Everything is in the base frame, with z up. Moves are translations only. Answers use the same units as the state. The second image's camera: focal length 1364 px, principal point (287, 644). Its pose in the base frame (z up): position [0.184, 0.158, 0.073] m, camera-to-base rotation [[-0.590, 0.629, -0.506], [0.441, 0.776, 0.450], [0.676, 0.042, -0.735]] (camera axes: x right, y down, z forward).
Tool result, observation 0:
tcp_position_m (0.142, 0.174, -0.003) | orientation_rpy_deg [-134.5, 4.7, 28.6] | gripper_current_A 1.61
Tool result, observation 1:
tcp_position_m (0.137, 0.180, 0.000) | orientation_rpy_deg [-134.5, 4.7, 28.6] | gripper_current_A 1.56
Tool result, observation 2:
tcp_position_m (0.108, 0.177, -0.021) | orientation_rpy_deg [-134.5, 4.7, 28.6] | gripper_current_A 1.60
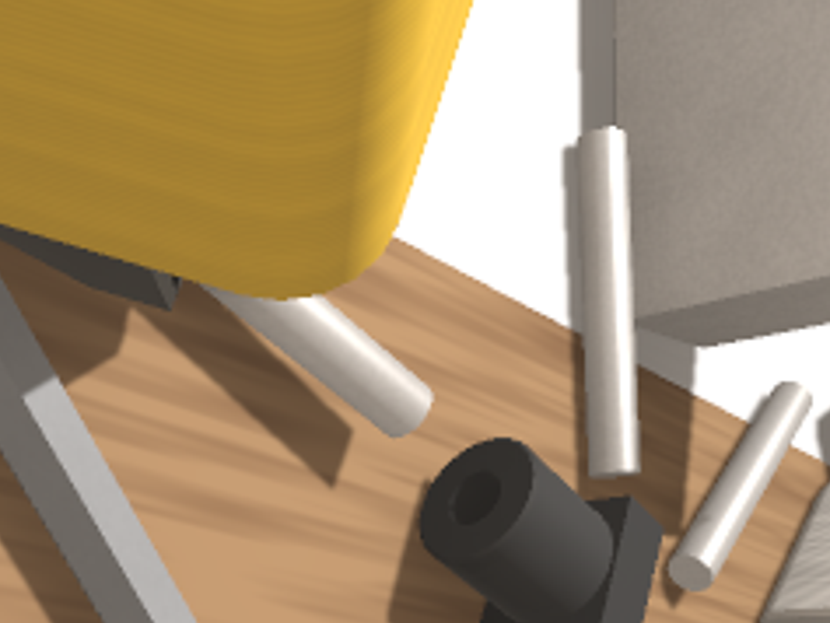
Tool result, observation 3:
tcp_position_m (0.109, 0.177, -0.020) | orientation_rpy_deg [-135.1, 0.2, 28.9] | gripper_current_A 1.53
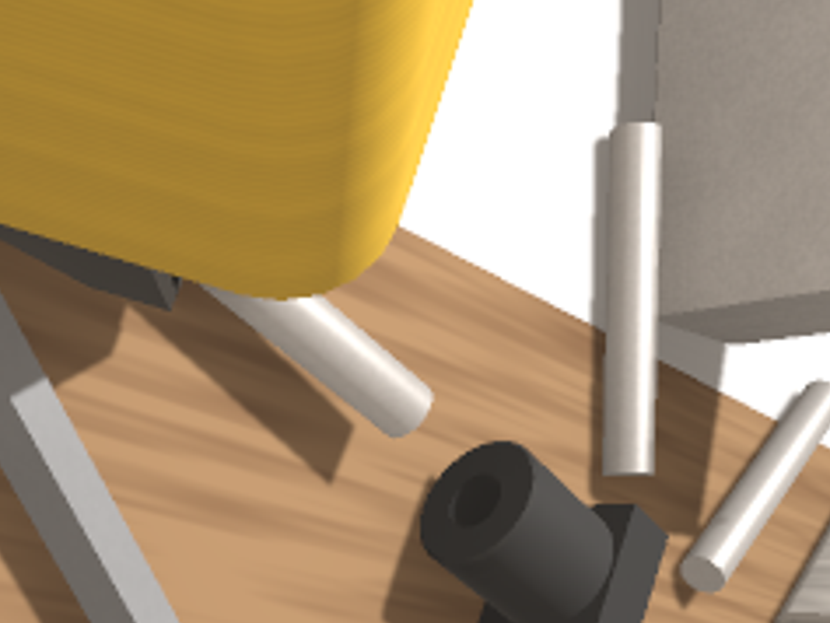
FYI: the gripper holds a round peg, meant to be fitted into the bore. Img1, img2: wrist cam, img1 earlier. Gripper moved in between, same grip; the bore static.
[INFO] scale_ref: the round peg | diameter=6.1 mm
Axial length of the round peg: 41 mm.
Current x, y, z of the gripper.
(0.109, 0.177, -0.020)
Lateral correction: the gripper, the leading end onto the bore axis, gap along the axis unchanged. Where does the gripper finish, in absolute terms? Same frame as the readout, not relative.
(0.112, 0.178, -0.019)
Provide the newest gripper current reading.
1.53 A
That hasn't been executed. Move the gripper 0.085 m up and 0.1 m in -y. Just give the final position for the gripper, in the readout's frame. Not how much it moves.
(0.109, 0.077, 0.065)
